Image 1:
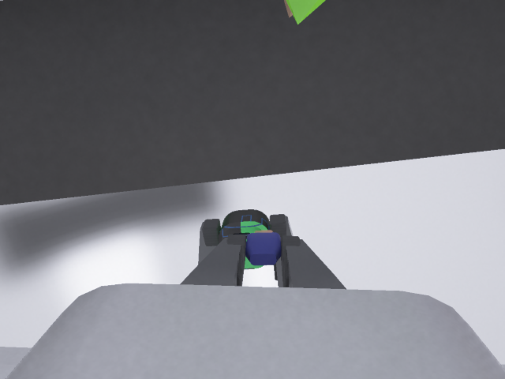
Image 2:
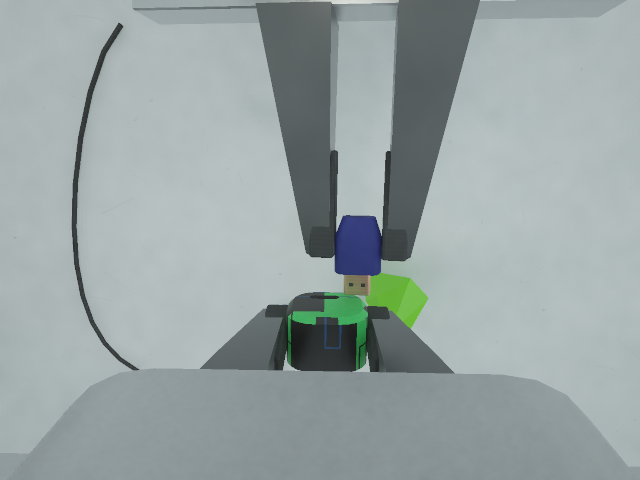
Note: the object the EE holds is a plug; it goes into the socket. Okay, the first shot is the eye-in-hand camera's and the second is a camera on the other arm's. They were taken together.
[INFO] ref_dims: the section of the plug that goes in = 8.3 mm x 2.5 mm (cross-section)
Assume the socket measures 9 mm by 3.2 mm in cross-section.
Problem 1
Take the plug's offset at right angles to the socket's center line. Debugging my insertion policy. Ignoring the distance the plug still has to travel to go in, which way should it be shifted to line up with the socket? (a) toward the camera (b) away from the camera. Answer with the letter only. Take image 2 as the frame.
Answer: a
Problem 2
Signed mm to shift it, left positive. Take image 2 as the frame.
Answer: 10 mm
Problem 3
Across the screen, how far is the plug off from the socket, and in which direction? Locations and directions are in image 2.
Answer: 10 mm to the right
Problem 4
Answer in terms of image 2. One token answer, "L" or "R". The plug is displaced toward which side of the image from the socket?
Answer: R
